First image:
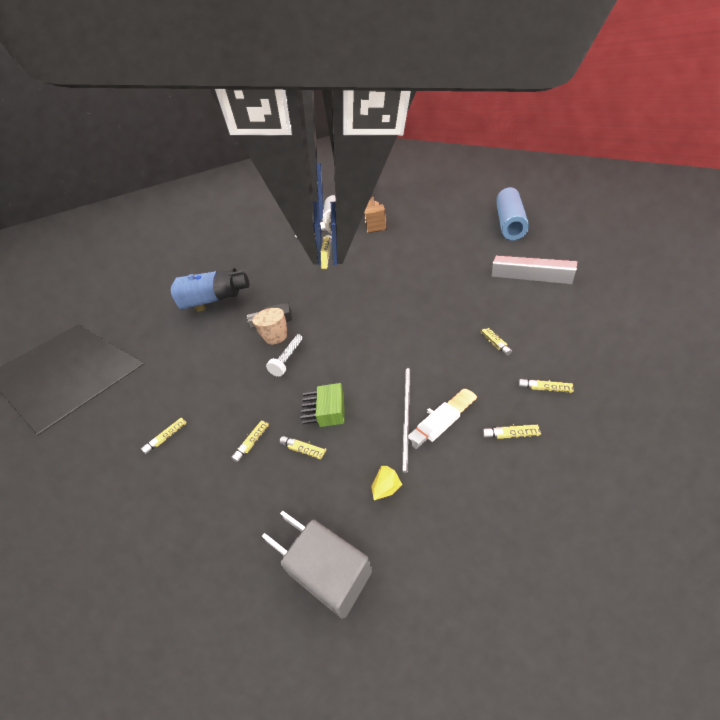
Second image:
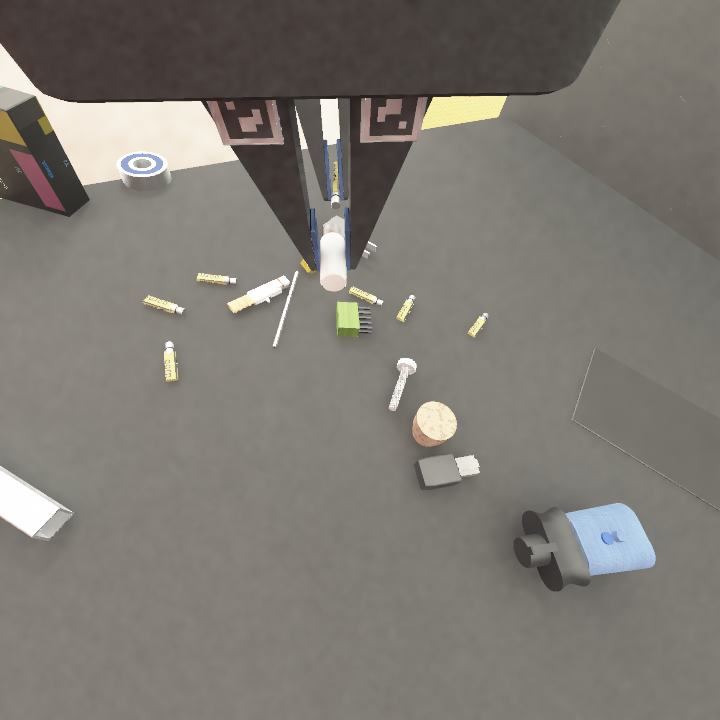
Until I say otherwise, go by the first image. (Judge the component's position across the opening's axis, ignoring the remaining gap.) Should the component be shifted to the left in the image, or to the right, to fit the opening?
It should be shifted to the right.
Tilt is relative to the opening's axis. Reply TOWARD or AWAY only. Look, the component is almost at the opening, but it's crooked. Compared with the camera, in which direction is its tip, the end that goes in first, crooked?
AWAY
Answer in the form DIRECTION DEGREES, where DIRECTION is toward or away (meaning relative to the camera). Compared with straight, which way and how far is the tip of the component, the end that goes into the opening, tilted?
away 6
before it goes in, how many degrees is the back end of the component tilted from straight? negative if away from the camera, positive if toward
+6°
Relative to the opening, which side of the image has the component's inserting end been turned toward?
Right
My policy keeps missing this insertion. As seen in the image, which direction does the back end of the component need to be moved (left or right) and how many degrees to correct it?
Right, 2 degrees
